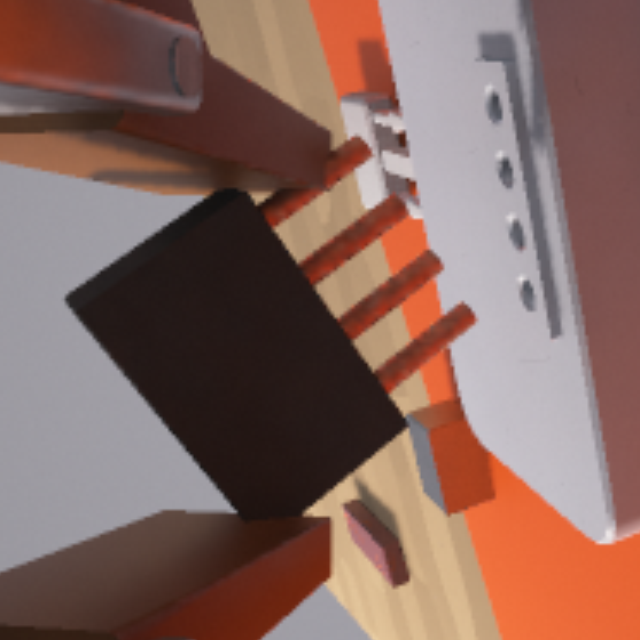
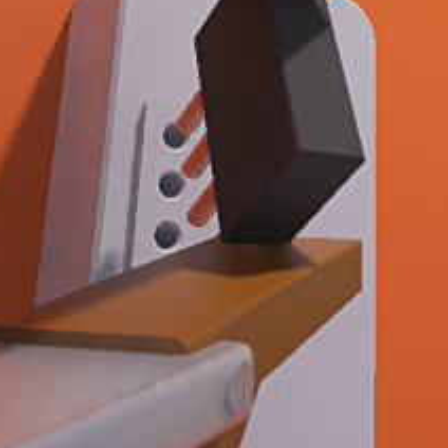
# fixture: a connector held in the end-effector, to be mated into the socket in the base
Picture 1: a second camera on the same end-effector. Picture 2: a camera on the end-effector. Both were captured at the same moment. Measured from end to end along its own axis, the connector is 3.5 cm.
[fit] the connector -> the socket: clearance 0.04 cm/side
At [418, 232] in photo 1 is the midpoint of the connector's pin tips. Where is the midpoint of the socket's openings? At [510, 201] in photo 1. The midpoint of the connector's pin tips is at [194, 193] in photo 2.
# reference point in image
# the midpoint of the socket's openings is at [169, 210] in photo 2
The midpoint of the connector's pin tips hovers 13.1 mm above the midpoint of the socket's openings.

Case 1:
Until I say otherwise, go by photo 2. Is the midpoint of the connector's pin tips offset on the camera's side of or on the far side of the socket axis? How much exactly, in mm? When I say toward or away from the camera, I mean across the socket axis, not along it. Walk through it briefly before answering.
Photo 2: leading end at [194, 193], socket at [169, 210]
Photo 1: leading end at [418, 232], socket at [510, 201]
Let g be the gap along the axis, d the offset away from photo 2's camera, and s the offset downward in photo 2
s ≈ -1.1 mm
In photo 2 it looks 3.9 mm out along the axis: 0.48 g + 0.88 d + 0.01 s = 3.9
In photo 1 it looks 11.2 mm out along the axis: 0.93 g + 0.36 d + 0.07 s = 11.2
Solving: g = 13.2 mm, d = -2.8 mm
Answer: camera's side, 2.8 mm
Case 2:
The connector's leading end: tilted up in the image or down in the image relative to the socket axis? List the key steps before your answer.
Leading end at [194, 193]
30 mm back along its center line: [289, 70]
If it were straight, that would be at [313, 149]
The difference has a component of 83.8 px up in the image
At about 7.95 px/mm, that's 83.8 / 7.95 = 10.5 mm
Its rear end leans asin(10.5 / 30) = 20° that way, so its leading end points down in the image
Answer: down
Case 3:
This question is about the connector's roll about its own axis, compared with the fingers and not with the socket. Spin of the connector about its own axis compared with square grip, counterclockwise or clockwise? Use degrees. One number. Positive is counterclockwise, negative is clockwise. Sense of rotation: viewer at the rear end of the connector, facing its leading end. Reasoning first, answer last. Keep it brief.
Across its leading end, its midline runs from [183, 192] to [204, 194]
Square in the fingers, that would run from [183, 194] to [204, 192]
So it's rolled about 12° clockwise
Answer: -12
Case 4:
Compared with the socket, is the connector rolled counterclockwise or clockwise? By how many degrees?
counterclockwise, 1 degree
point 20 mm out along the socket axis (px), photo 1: [355, 244]
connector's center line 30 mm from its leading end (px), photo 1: [206, 393]
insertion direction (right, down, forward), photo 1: [0.90, -0.28, 0.32]
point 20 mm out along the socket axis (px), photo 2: [236, 186]
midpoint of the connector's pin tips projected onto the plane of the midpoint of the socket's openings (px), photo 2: [151, 209]
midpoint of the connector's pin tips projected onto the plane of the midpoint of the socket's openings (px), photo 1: [520, 204]
